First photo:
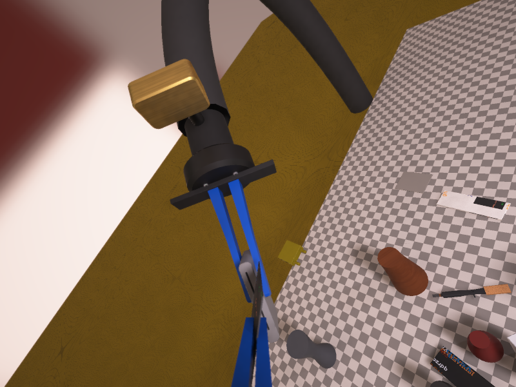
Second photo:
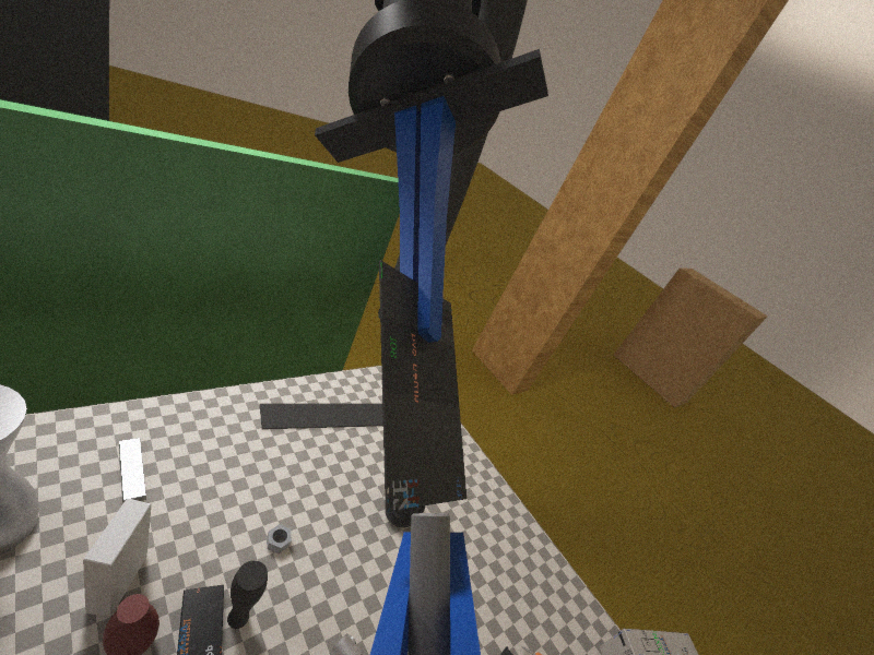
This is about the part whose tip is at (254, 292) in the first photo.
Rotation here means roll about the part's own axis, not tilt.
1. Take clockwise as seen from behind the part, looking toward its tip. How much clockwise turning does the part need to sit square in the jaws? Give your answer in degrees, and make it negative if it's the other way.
-8
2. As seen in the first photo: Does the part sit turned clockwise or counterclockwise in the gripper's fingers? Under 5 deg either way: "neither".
Clockwise
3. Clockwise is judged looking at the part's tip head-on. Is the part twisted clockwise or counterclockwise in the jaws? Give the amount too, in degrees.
Counterclockwise, 8 deg
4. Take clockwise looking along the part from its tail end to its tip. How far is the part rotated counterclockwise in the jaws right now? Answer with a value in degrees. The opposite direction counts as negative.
-8
